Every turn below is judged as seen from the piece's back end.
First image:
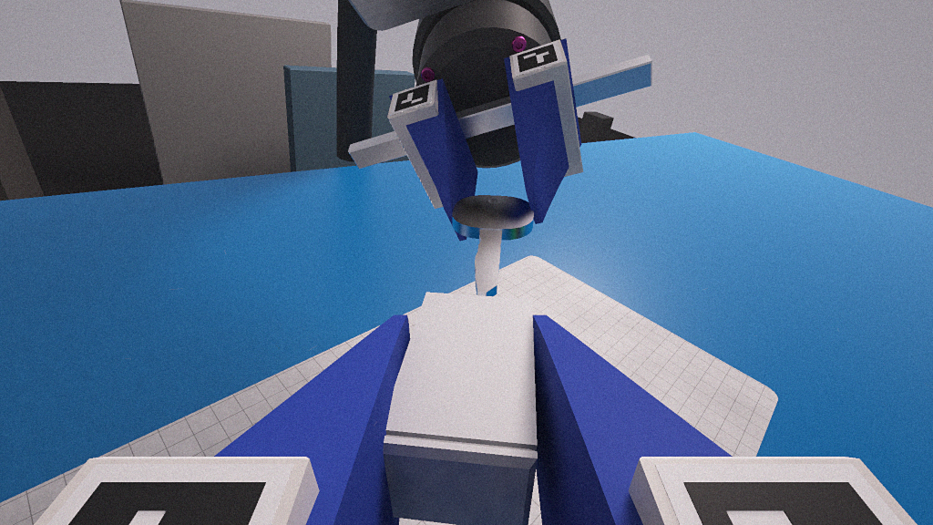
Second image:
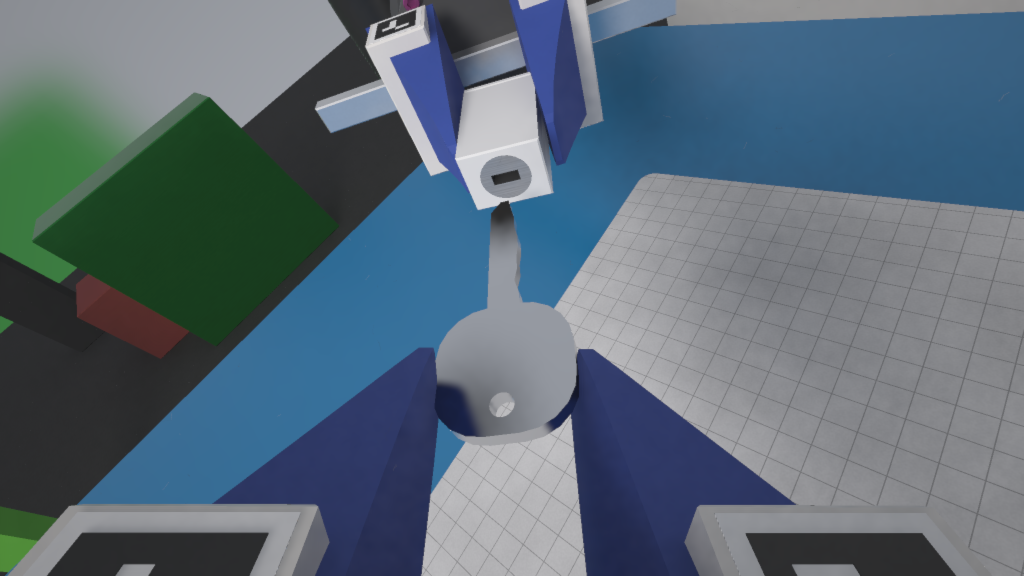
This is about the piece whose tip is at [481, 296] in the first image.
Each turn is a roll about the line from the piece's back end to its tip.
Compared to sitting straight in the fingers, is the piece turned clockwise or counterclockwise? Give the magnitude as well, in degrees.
17° counterclockwise
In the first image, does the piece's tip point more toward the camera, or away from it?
toward
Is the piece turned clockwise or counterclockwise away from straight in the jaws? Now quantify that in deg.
17° counterclockwise
